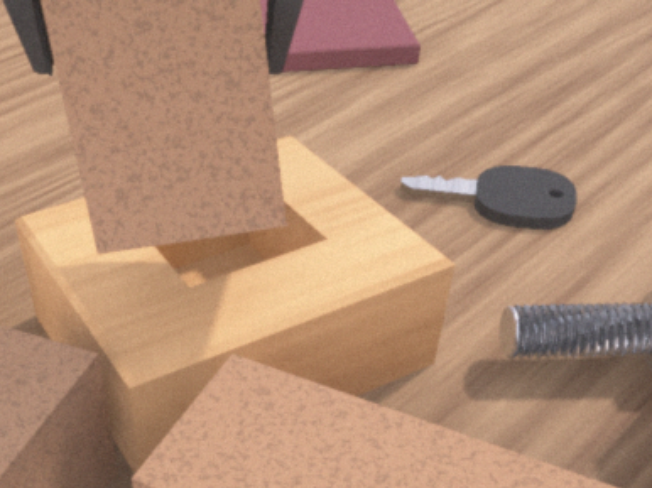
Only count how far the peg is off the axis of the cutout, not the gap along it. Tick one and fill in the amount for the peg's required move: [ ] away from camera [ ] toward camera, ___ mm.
Away from camera, 22.2 mm
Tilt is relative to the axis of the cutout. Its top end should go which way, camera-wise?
Toward the camera.
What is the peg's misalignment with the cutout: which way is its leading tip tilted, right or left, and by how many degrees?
Right, 7 degrees
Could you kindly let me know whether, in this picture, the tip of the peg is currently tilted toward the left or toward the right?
The tip is tilted toward the right.
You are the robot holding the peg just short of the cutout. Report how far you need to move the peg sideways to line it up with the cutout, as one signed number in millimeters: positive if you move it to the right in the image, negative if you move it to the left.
+5.5 mm
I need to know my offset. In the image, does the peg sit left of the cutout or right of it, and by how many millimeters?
Left of it, 5.5 mm
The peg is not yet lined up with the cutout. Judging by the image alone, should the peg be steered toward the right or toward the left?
Toward the right
